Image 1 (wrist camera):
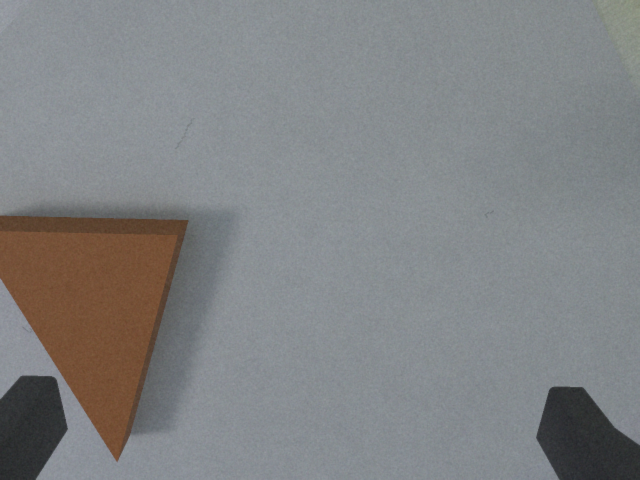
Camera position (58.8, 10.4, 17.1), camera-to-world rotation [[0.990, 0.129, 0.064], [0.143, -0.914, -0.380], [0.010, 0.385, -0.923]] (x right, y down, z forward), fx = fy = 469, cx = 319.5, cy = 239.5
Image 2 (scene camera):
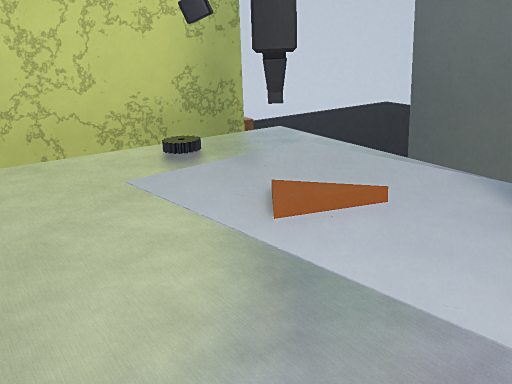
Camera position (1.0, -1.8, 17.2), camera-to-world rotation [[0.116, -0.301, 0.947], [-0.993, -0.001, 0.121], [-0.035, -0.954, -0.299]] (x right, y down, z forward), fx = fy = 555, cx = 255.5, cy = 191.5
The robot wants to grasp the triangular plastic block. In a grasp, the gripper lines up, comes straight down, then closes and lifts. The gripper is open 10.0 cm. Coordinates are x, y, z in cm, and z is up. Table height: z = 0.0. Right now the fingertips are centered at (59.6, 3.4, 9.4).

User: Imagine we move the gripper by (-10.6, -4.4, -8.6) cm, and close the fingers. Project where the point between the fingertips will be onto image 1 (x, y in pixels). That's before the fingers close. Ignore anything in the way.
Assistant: (31, 310)

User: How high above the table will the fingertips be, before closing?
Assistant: 0.8 cm

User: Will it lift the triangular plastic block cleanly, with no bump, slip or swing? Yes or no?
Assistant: No

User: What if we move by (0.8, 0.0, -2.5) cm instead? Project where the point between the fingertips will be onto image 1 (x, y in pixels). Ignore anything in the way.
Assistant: (337, 342)

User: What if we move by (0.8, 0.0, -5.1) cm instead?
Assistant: (333, 293)

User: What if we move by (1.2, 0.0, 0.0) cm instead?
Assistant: (361, 414)

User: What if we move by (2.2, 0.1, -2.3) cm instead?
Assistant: (390, 351)

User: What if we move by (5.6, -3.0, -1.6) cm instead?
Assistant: (496, 472)

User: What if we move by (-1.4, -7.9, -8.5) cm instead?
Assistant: (254, 406)
